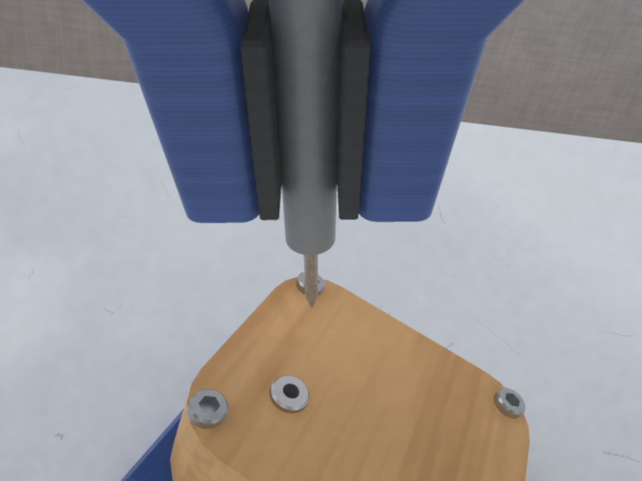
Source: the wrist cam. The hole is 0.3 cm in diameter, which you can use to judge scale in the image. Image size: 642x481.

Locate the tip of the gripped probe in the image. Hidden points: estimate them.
(311, 307)
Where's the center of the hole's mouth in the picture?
(291, 390)
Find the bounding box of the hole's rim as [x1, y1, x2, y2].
[282, 383, 299, 398]
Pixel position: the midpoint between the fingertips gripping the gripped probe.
(309, 193)
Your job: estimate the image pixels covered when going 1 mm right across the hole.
5.8
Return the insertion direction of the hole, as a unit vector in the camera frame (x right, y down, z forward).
[-0.32, 0.74, 0.59]
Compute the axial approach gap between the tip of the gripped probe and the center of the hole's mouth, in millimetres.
12.7
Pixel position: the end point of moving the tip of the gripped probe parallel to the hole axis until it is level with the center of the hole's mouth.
(290, 353)
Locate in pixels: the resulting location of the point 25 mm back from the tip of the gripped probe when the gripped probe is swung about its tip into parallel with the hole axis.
(366, 190)
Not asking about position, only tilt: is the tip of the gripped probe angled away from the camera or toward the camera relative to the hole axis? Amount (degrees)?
12 deg away
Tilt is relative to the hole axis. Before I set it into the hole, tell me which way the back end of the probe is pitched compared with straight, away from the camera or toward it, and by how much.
Toward the camera by 12°
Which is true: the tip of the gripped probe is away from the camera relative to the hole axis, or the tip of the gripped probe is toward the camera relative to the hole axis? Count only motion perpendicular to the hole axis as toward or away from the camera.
Away
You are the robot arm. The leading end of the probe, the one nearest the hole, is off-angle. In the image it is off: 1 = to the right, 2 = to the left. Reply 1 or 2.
1
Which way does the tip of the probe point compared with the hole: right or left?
Right
